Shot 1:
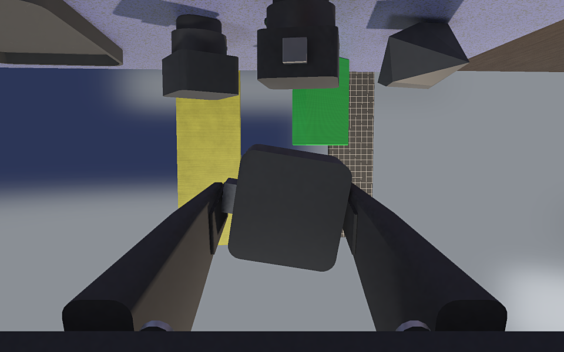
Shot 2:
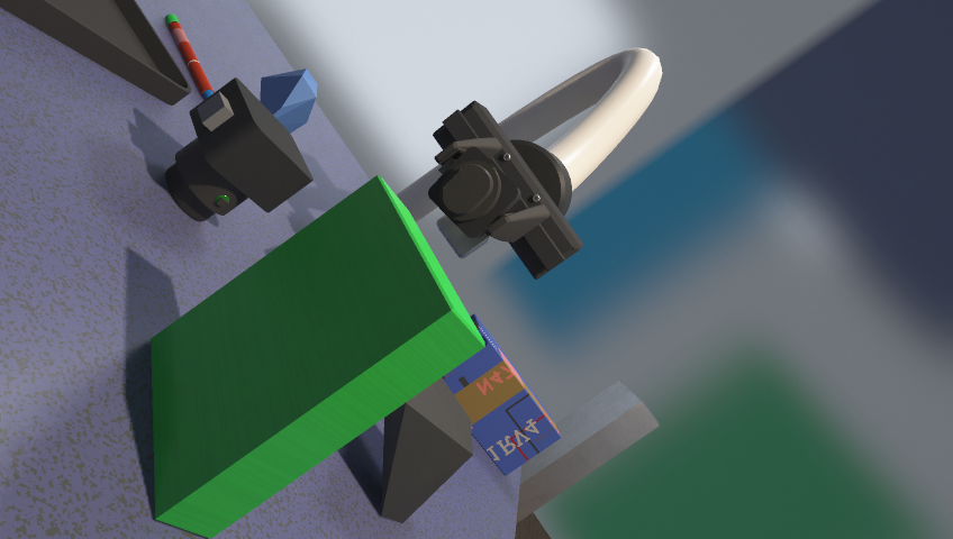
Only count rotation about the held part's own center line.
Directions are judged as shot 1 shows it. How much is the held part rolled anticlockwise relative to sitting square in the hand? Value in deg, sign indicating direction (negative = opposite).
-9

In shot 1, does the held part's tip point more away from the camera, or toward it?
Away

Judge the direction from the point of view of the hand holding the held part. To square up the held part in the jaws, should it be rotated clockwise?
No
